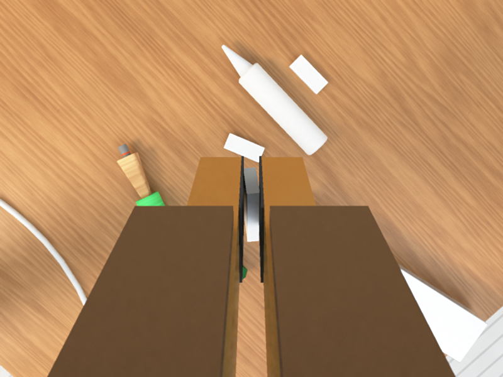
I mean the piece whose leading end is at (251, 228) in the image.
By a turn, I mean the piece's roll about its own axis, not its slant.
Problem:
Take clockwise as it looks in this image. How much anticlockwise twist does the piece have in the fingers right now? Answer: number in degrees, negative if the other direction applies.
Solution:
6.2
